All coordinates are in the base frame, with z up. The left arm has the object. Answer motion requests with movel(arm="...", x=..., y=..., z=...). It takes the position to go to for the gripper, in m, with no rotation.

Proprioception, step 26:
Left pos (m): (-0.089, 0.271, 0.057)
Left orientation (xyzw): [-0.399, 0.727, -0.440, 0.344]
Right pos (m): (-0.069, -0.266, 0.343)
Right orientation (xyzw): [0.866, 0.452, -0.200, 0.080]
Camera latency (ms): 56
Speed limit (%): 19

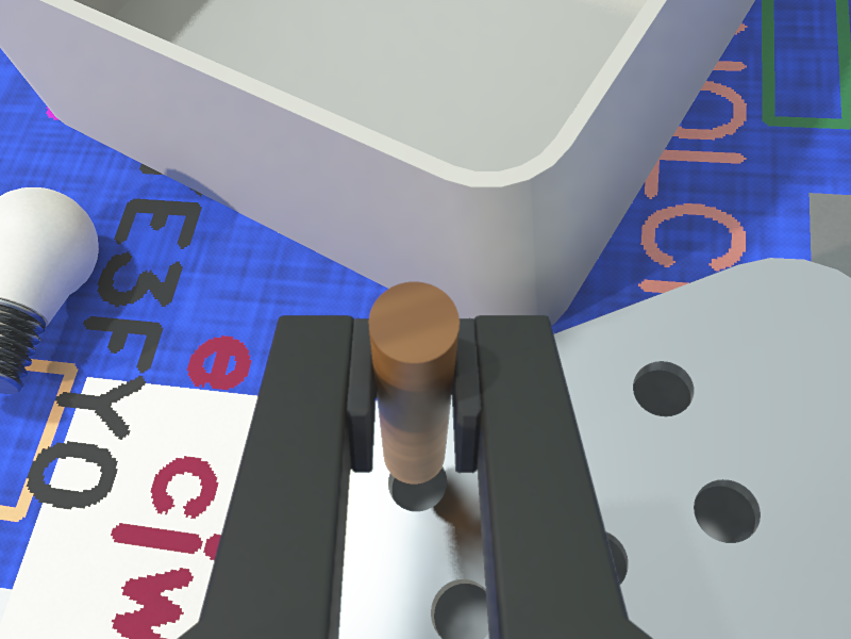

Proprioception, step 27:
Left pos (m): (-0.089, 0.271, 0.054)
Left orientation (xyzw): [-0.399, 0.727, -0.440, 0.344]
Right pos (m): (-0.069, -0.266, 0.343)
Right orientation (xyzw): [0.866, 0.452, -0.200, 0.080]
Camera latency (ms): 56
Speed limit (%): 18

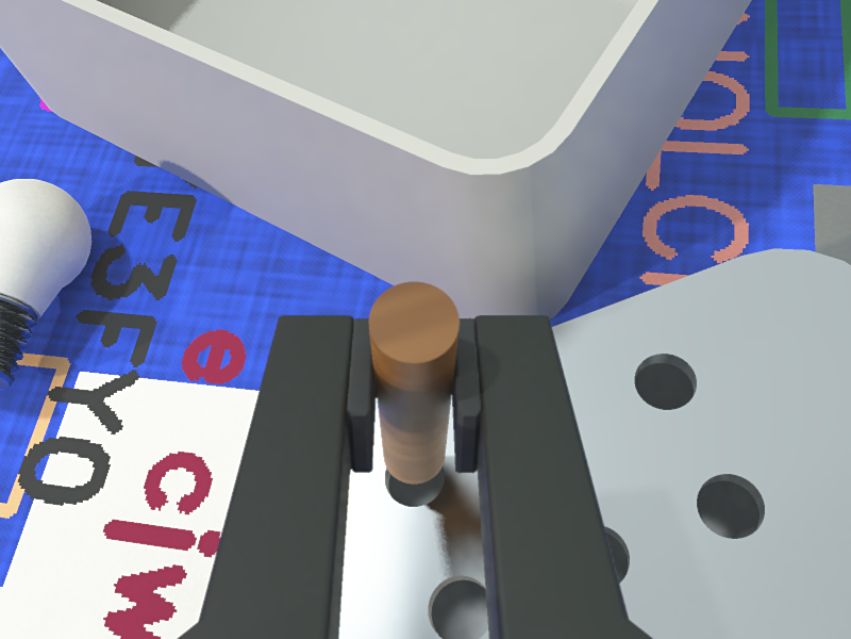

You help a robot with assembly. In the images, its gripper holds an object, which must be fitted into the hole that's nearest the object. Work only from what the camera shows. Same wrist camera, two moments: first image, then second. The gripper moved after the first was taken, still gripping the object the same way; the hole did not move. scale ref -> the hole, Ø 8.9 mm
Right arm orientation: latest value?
[0.866, 0.452, -0.200, 0.080]

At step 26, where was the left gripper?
(-0.089, 0.271, 0.057)

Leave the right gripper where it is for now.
movel(arm="right", x=-0.069, y=-0.266, z=0.343)
